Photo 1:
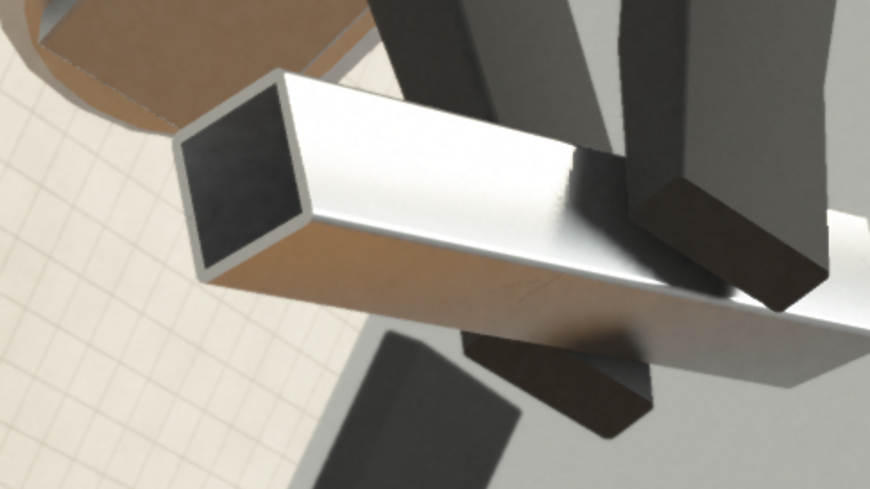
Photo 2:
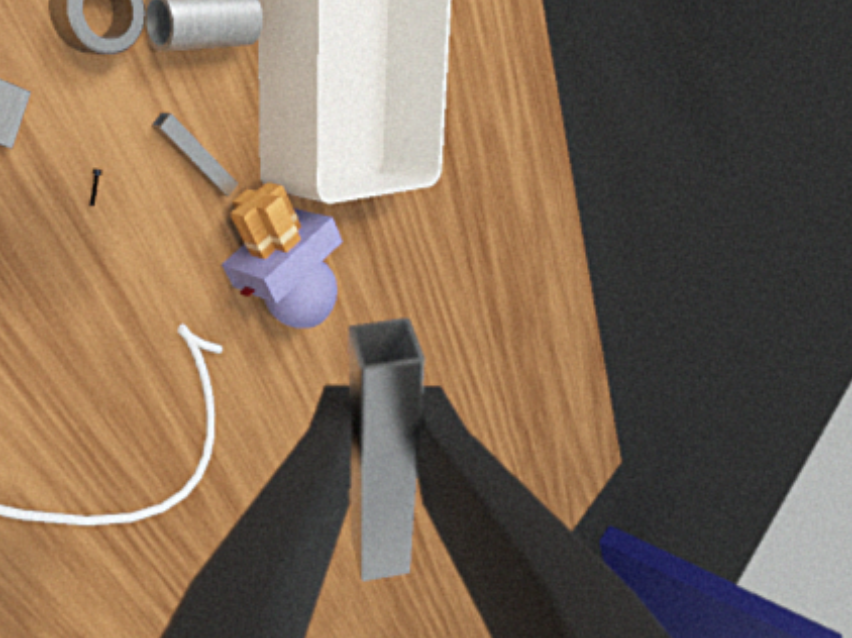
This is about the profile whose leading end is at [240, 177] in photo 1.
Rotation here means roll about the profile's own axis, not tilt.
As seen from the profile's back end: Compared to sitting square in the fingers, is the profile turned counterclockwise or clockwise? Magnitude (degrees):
11° counterclockwise

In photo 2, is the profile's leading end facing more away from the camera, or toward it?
Away
